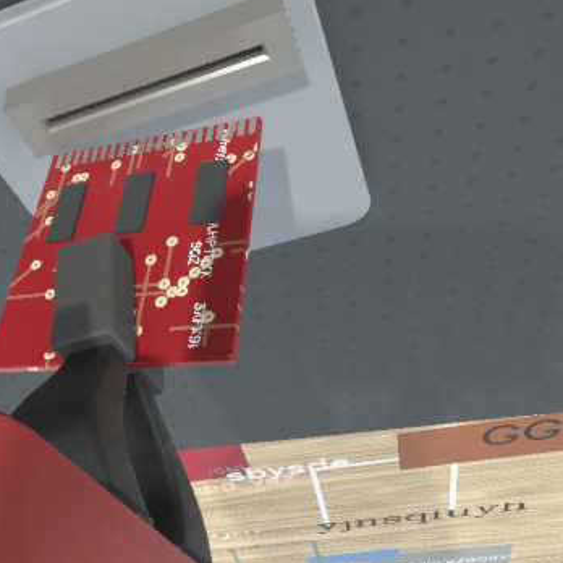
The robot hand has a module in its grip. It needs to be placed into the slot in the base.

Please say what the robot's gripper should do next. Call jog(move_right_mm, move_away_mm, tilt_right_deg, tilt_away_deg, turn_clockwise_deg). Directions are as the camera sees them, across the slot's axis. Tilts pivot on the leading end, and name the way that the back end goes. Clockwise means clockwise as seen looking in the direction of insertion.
jog(0.2, -6.9, 12, -5, 2)
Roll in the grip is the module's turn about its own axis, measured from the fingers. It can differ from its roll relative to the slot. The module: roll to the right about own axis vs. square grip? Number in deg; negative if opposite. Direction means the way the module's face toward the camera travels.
0
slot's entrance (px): x=149, y=91
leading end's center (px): x=151, y=139
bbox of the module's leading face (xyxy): [55, 115, 261, 159]
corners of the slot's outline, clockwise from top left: x=43, y=122, x=261, y=46, x=265, y=56, x=49, y=131
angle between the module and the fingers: 13 degrees
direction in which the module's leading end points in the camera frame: [0.20, -0.78, 0.59]
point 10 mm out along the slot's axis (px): x=151, y=126
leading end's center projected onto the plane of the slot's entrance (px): x=150, y=119
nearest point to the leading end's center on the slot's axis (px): x=150, y=111
